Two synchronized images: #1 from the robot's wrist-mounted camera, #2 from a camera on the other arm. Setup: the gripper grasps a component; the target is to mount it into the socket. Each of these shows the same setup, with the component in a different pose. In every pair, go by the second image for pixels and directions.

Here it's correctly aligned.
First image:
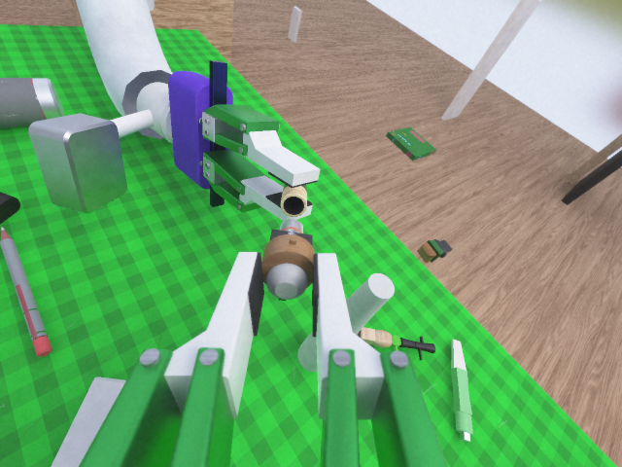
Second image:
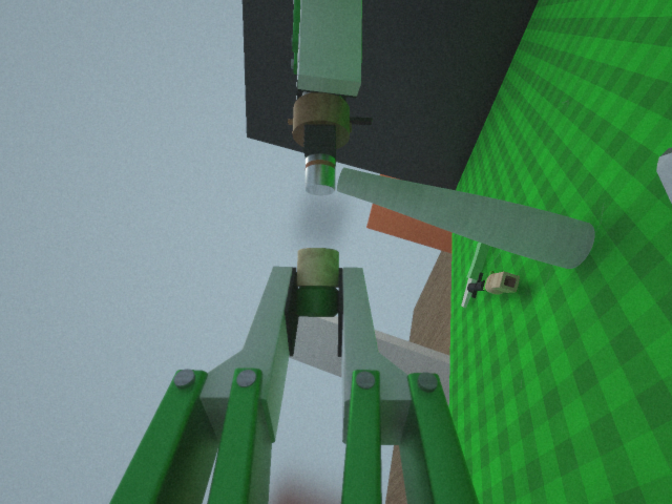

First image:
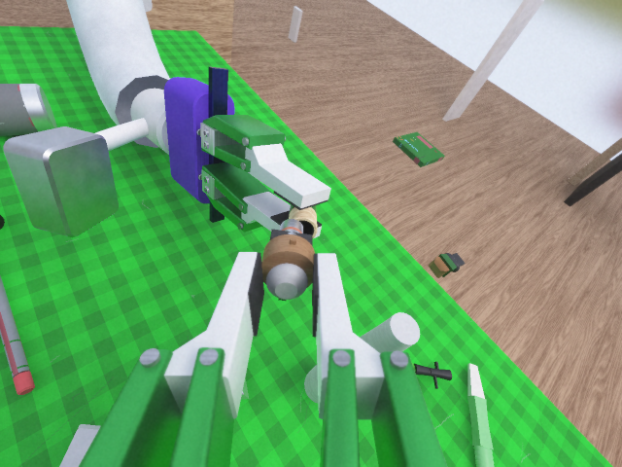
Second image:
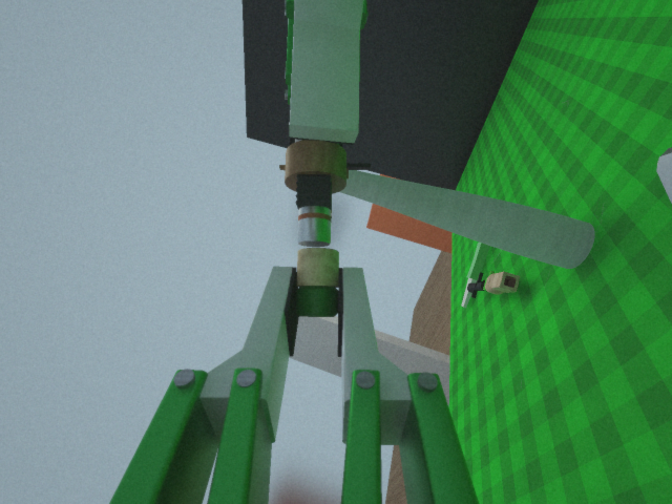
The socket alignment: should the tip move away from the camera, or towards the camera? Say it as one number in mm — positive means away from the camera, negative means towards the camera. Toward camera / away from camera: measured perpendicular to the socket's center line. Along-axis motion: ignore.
6
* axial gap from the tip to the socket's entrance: 2 mm

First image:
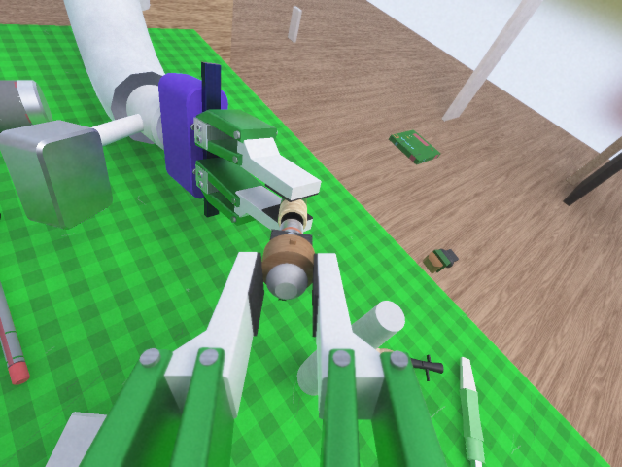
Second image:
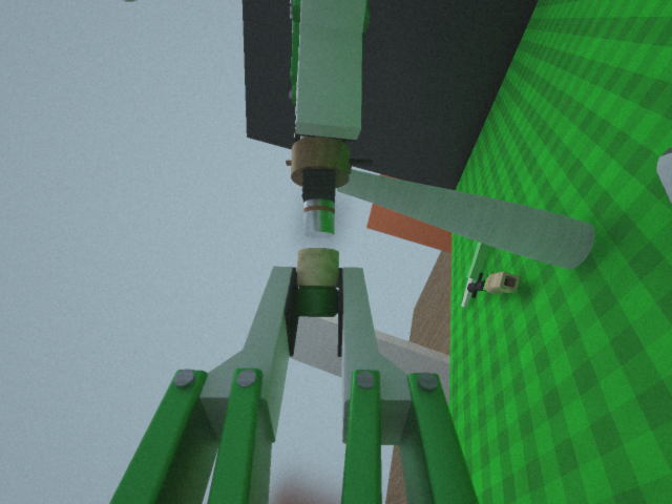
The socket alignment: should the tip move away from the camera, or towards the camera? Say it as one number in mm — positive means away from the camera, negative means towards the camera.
0
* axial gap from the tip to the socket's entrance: 6 mm

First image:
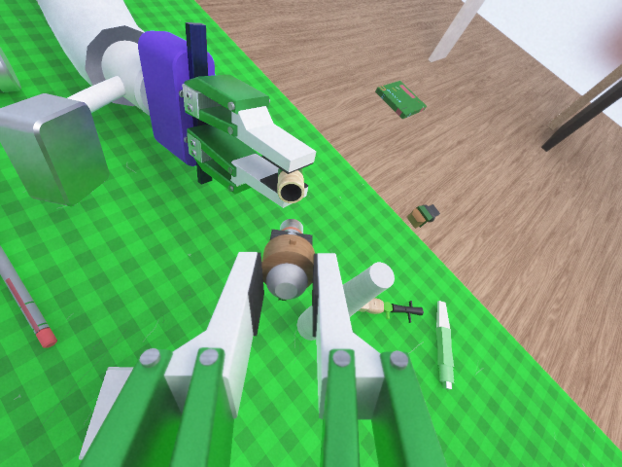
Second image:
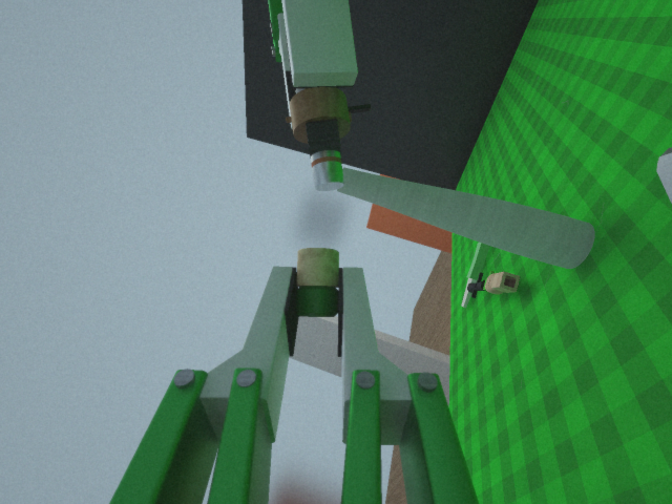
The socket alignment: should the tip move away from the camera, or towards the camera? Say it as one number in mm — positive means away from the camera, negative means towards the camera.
0
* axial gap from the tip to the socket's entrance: 27 mm

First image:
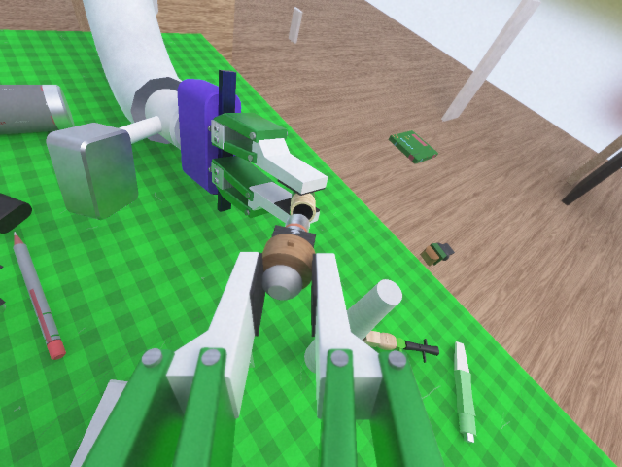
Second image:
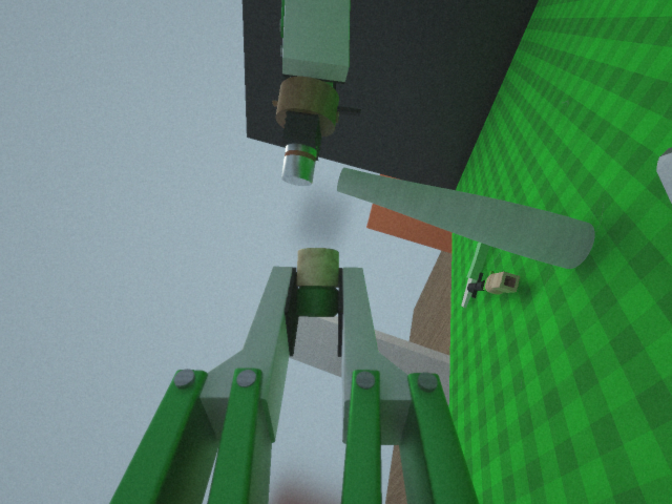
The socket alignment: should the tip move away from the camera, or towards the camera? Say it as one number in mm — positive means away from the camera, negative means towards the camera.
2
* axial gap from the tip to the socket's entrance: 27 mm

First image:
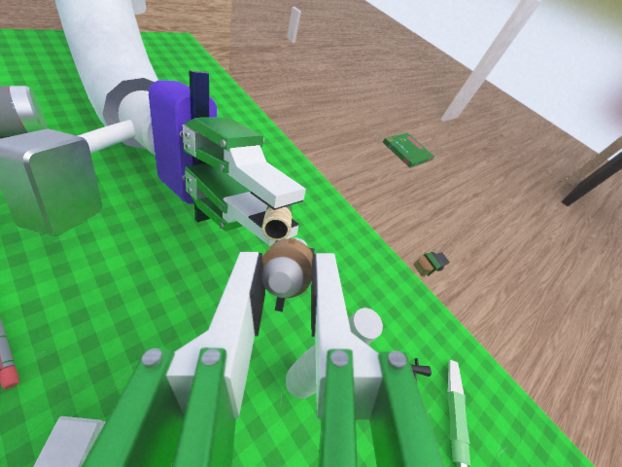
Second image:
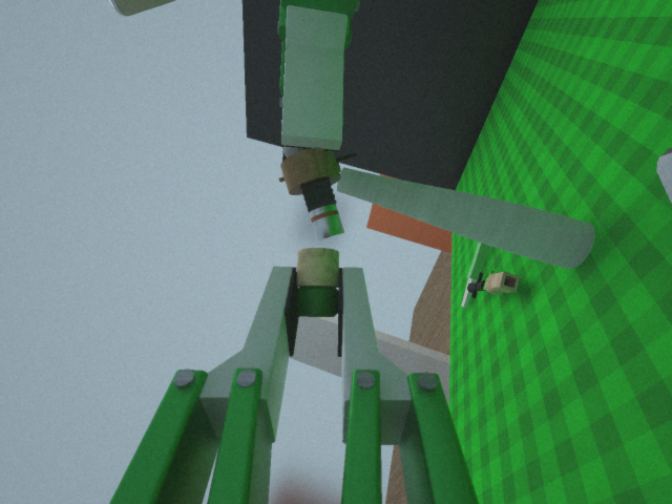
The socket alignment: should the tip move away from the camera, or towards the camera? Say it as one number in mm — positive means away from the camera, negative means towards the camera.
-12
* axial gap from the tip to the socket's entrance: 9 mm
